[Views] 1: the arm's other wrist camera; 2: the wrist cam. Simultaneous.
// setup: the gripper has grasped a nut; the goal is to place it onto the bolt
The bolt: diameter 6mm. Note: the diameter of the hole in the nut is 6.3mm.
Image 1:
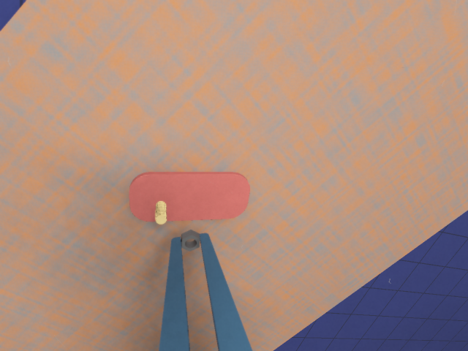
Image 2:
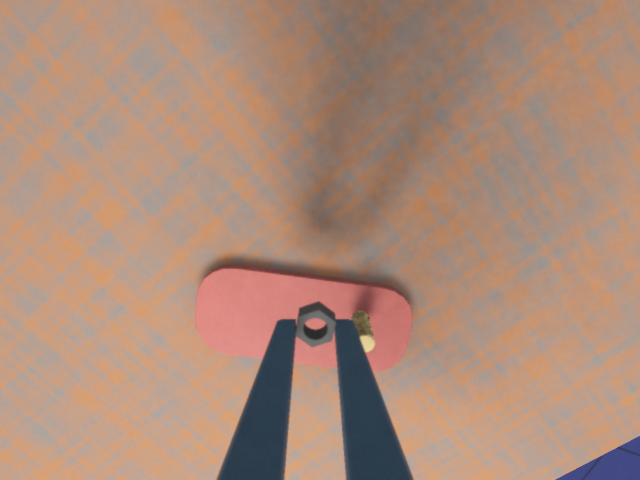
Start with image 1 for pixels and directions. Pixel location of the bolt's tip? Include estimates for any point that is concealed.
(161, 220)
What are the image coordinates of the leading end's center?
(190, 237)
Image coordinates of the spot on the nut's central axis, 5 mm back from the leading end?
(190, 243)
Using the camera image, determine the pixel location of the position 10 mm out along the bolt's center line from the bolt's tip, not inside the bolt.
(161, 231)
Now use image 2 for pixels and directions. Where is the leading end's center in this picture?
(315, 319)
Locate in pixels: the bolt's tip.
(364, 344)
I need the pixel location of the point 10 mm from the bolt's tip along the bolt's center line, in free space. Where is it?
(368, 365)
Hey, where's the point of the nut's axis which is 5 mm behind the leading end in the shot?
(315, 328)
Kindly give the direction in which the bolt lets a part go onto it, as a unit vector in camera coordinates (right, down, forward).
[0.02, -0.31, 0.95]
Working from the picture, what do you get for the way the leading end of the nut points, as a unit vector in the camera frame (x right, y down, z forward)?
[0.00, -0.31, 0.95]
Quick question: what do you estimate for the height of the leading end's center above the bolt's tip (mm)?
4.8
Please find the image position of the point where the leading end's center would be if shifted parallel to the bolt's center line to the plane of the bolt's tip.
(315, 310)
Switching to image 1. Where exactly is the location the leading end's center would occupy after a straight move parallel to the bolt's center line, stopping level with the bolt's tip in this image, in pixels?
(189, 231)
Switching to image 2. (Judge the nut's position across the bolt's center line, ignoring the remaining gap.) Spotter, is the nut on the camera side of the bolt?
Yes
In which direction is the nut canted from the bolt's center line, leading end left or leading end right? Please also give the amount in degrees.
1 deg left
